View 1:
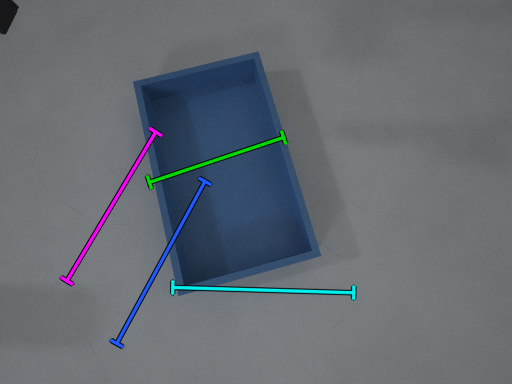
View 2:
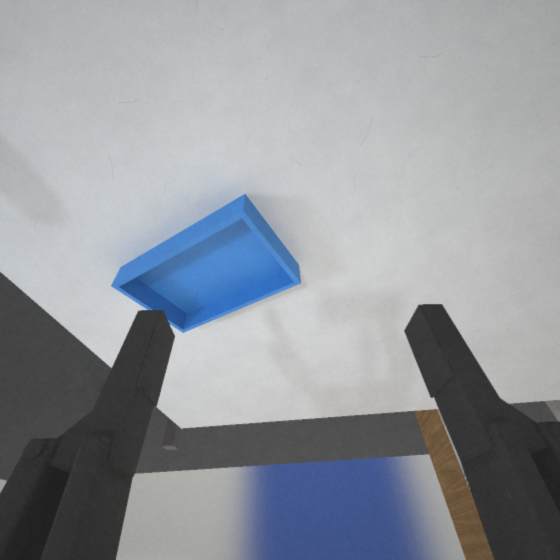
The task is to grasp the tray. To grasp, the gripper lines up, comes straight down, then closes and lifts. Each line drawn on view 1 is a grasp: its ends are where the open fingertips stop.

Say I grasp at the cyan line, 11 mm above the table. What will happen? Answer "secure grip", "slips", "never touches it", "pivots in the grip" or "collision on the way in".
slips
